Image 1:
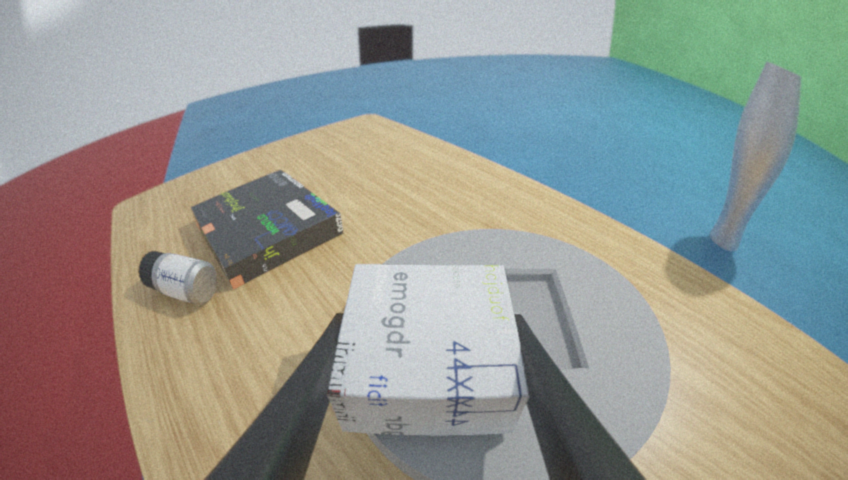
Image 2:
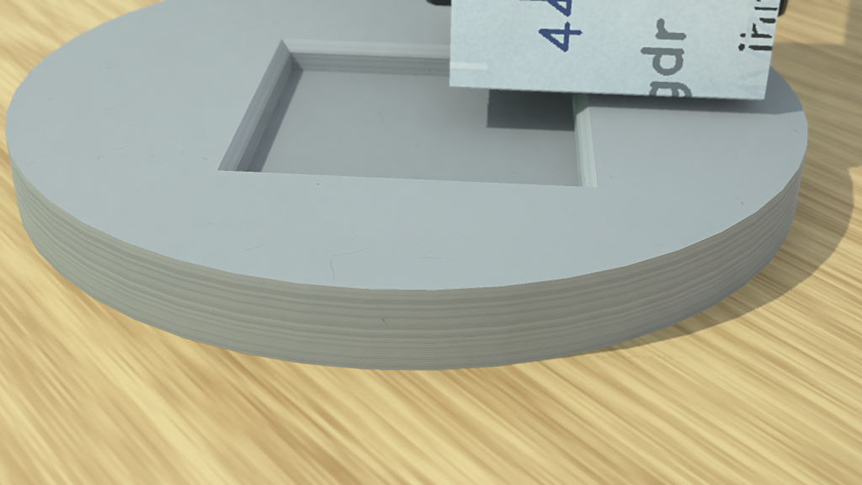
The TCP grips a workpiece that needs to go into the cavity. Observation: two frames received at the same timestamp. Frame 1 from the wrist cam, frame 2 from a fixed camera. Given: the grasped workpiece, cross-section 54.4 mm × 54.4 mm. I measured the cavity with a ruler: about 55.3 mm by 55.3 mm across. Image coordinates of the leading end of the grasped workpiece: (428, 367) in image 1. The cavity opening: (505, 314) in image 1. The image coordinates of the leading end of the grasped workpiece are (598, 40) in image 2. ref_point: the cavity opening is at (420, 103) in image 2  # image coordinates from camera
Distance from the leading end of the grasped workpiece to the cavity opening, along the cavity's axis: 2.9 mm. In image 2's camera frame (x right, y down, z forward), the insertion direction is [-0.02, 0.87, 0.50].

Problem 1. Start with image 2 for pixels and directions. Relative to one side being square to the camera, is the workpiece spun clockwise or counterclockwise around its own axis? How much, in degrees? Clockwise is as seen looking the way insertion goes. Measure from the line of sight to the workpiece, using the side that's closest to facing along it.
counterclockwise, 4°

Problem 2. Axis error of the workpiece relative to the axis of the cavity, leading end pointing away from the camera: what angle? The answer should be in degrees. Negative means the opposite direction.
0

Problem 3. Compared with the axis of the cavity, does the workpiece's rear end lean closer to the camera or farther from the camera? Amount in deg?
0°

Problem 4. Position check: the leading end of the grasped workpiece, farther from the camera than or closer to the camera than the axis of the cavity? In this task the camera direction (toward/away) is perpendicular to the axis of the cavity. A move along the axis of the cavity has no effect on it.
farther

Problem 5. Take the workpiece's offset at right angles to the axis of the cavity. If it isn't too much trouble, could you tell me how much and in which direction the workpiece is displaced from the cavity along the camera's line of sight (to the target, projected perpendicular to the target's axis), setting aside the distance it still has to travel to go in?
28.0 mm away from the camera

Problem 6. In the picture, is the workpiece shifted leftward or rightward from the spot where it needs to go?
It's shifted rightward.

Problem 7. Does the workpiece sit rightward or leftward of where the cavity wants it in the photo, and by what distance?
Rightward, 32.0 mm
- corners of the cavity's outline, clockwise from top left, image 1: (439, 271), (552, 271), (583, 365), (441, 371)
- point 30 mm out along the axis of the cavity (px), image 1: (517, 260)
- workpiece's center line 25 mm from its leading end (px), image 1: (428, 322)
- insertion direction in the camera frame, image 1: [0.00, 0.80, 0.60]
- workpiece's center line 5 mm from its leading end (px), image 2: (600, 15)
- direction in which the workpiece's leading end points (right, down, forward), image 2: [-0.02, 0.87, 0.50]
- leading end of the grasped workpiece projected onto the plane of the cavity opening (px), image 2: (596, 54)
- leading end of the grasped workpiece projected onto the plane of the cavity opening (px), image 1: (428, 371)
